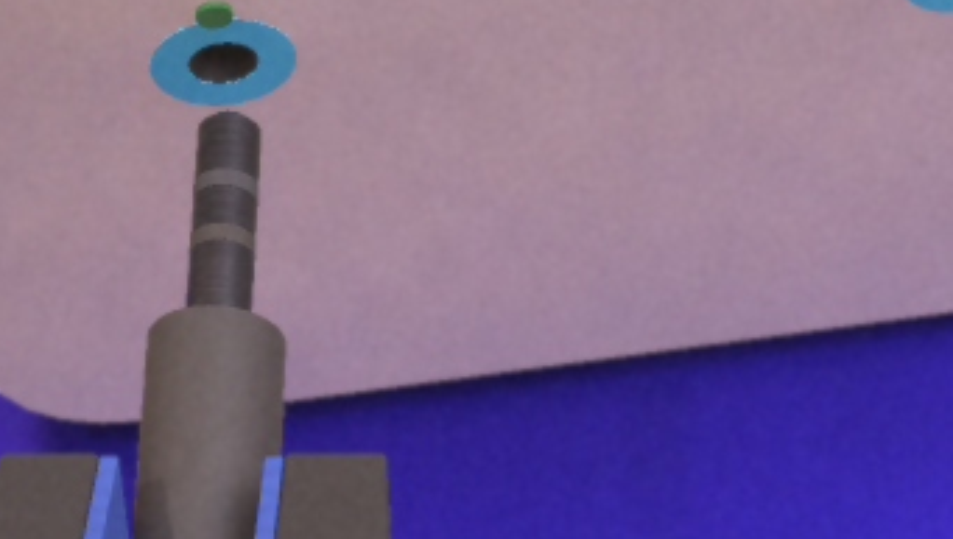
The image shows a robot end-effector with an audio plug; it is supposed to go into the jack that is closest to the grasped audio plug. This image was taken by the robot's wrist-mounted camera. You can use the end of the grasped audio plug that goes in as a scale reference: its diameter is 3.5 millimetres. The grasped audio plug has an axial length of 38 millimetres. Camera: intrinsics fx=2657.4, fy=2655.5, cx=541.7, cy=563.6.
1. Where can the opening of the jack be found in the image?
[223, 62]

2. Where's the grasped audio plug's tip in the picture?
[230, 124]

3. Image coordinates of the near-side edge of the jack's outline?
[220, 42]

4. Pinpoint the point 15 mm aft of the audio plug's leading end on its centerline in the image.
[215, 358]

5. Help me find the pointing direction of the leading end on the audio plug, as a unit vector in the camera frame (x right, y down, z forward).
[0.00, -0.89, 0.45]

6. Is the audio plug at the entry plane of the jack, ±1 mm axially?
no

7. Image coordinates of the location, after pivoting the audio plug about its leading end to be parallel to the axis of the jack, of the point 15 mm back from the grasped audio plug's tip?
[260, 363]

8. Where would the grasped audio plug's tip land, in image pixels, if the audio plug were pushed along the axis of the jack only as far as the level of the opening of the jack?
[222, 62]

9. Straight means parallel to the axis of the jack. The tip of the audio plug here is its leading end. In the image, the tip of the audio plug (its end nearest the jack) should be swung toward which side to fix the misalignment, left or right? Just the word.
left

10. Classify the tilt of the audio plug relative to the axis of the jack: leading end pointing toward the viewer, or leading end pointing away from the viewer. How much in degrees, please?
3° away

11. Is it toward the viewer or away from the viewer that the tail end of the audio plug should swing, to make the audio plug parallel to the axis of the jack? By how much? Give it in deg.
3° away
